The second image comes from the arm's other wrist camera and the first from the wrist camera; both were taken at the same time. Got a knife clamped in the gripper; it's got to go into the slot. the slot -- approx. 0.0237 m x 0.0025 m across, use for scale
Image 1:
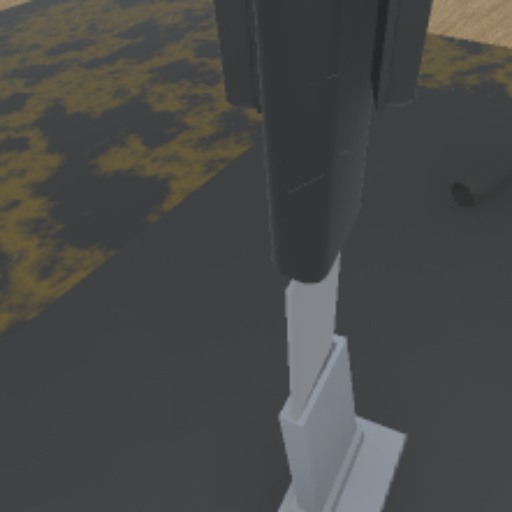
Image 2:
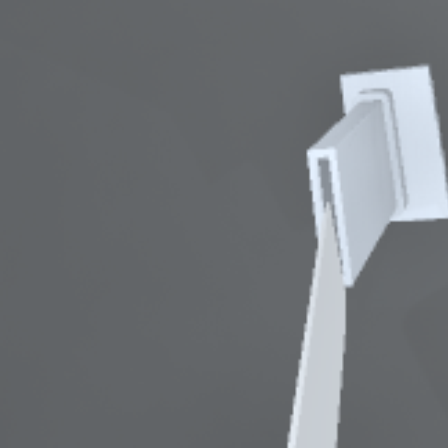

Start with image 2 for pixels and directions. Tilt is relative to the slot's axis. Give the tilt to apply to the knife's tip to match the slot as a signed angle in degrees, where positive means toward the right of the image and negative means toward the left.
+15°

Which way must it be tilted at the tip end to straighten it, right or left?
right

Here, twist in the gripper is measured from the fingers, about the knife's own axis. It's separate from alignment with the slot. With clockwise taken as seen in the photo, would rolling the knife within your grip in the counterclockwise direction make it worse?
No

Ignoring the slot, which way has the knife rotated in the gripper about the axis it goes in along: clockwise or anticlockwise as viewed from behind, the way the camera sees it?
clockwise

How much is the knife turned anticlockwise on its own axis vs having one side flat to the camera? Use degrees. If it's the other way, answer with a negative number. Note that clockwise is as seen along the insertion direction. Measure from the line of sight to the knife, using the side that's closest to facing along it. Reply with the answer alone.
16

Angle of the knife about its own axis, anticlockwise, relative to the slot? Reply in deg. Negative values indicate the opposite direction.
0

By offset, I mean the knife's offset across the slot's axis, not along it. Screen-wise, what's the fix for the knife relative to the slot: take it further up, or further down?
Take it further up on the screen.

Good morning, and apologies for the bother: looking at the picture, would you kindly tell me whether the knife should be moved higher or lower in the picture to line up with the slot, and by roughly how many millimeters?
Higher, by 4.3 mm

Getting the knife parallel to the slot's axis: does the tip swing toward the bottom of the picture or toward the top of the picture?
Down

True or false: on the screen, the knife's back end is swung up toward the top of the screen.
False
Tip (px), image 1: (313, 383)
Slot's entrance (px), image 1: (314, 375)
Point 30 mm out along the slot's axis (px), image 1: (301, 291)
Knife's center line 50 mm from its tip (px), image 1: (316, 283)
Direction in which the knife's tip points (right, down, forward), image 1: [0.01, 0.71, 0.71]
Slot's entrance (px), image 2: (329, 216)
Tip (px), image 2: (336, 248)
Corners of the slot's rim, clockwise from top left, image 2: (317, 159), (327, 159), (342, 275), (331, 276)
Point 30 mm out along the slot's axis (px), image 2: (274, 287)
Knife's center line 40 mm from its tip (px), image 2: (317, 416)
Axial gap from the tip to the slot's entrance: 3.9 mm
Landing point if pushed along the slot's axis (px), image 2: (342, 239)
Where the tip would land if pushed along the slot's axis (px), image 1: (315, 393)

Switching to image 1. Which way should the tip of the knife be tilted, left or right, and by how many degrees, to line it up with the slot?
Right, 4 degrees

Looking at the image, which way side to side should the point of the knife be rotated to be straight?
Right

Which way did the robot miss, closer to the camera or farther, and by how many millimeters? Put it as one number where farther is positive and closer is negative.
-5.3 mm

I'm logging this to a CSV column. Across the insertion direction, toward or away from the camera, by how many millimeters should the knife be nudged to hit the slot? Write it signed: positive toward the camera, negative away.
-5.3
